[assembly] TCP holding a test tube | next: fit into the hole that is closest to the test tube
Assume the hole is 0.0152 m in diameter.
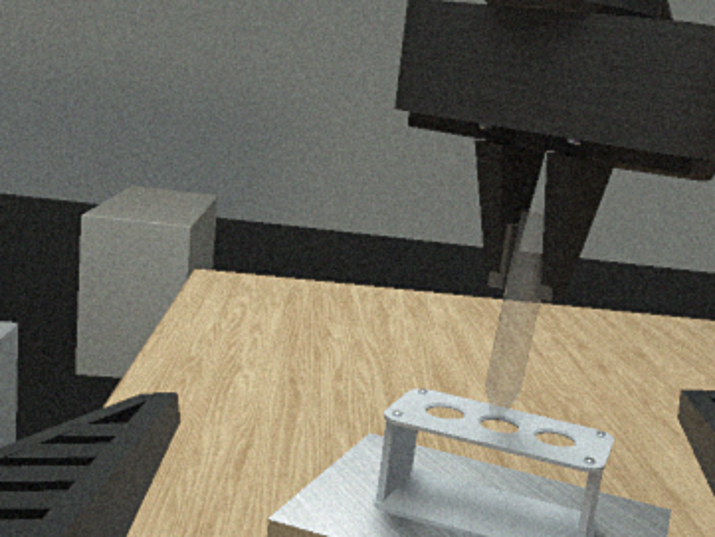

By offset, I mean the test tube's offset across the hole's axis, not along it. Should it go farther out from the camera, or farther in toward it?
Farther out from the camera, 3.2 mm.
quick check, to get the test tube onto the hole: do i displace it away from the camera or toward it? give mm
away from the camera, 3.2 mm
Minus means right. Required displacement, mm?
-1.7 mm
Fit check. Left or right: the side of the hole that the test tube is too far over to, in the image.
Left
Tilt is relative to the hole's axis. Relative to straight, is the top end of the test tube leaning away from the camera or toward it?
It leans 8 degrees away from the camera.
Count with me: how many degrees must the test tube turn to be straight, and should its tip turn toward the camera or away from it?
8 degrees, away from the camera.
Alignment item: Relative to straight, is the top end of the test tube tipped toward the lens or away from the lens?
The top end is tipped 8° away from the lens.
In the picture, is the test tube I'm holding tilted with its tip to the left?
Yes
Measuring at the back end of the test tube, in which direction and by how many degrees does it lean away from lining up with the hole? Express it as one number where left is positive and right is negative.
-3°
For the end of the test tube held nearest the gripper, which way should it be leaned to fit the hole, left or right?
left
